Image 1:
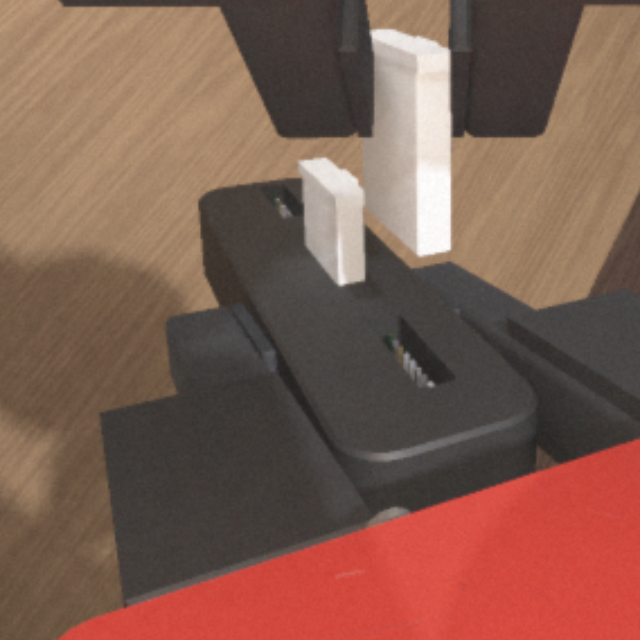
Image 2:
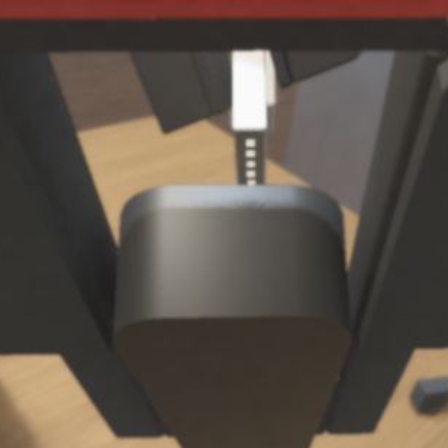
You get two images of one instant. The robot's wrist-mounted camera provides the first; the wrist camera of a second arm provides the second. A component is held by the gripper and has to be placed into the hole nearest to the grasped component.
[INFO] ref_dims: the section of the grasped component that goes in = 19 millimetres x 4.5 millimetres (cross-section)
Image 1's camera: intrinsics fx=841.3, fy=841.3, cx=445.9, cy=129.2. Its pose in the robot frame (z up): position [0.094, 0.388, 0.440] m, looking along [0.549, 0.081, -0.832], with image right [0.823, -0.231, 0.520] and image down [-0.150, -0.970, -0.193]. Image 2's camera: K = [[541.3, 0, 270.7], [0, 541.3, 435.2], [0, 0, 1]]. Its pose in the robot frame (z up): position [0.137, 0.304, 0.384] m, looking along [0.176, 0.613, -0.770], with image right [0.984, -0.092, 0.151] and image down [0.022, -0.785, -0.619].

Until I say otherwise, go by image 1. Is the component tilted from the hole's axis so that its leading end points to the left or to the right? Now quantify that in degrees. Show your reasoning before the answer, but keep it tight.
Leading end at (404, 228)
20 mm back along its center line: (402, 77)
If it were straight, that would be at (402, 77)
The difference has a component of 0.4 px to the right
At about 8.07 px/mm, that's 0.4 / 8.07 = 0.0 mm
Its tail end leans asin(0.0 / 20) = 0° that way
Final answer: 0°

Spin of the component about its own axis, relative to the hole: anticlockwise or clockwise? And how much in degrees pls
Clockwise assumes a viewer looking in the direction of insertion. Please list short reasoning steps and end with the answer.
Across its leading end, its midline runs from (388, 231) to (420, 225)
Matched to the hole, that would run from (388, 231) to (420, 225)
So it's rolled about 0°
Final answer: 0°

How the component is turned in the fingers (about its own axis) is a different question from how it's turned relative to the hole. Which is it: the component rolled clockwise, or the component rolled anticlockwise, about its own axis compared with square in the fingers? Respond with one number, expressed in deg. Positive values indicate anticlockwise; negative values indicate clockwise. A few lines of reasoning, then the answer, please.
Across its leading end, its midline runs from (388, 231) to (420, 225)
Square in the fingers, that would run from (387, 228) to (422, 228)
So it's rolled about 25° anticlockwise
Final answer: 25
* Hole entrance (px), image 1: (408, 348)
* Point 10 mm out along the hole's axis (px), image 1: (407, 280)
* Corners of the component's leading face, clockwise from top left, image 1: (363, 208), (393, 203), (452, 251), (418, 258)
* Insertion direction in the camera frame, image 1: [0.00, 0.96, 0.26]
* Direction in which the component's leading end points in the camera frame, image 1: [0.00, 0.97, 0.26]
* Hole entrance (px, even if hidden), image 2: (254, 280)
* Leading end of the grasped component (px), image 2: (251, 178)
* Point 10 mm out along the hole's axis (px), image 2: (253, 220)
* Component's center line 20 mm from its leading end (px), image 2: (250, 73)
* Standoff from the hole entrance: 17.4 mm
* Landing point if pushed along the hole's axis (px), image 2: (252, 281)
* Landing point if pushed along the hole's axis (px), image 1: (406, 348)

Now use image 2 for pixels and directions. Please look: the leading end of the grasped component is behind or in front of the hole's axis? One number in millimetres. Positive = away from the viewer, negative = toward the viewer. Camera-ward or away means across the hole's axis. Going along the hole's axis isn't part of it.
0.1
